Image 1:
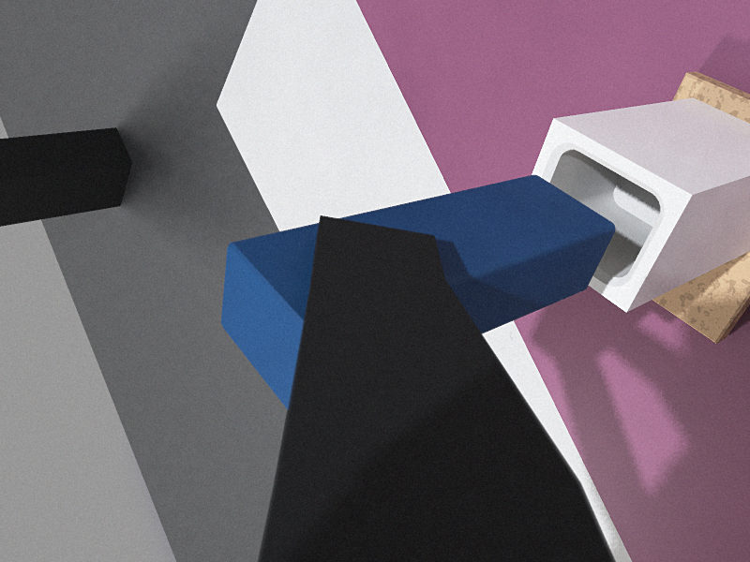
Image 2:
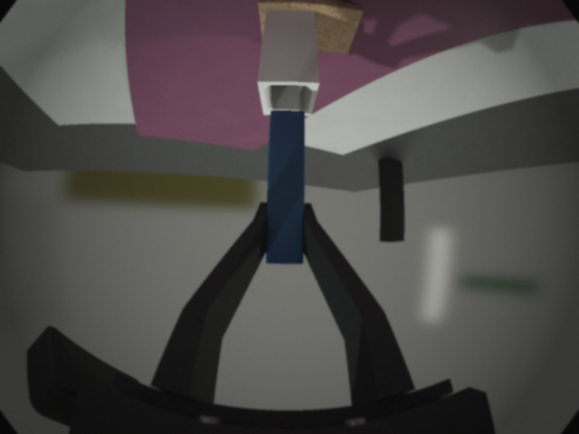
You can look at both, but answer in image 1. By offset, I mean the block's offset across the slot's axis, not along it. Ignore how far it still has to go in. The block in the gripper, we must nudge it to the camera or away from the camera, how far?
Away from the camera, 1.8 mm.
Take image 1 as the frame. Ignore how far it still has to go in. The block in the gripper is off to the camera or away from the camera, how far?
To the camera, 1.8 mm.
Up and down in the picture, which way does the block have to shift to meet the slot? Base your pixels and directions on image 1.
Up
